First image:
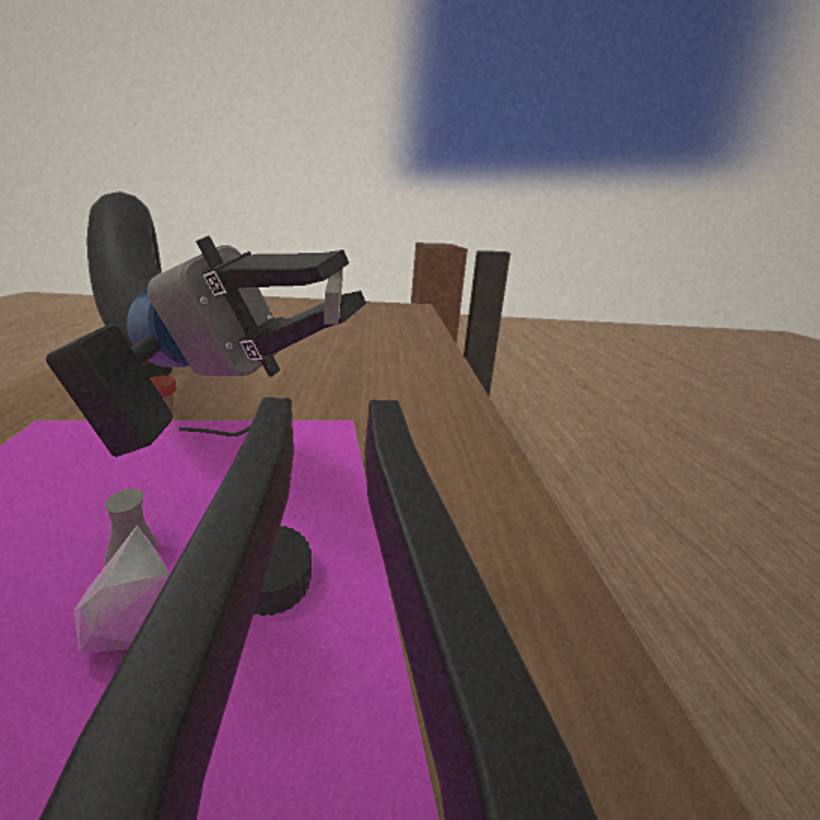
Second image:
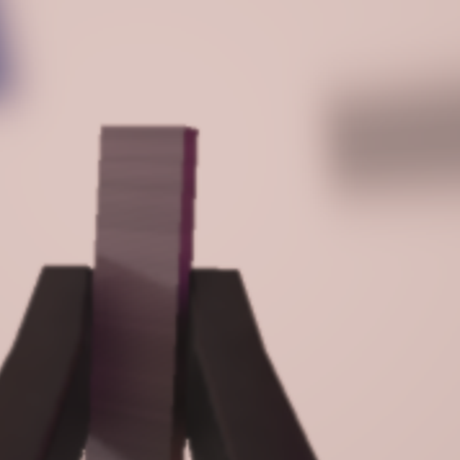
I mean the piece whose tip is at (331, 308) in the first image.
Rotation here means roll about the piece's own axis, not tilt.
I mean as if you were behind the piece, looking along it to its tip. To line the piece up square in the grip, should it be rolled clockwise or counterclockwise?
clockwise
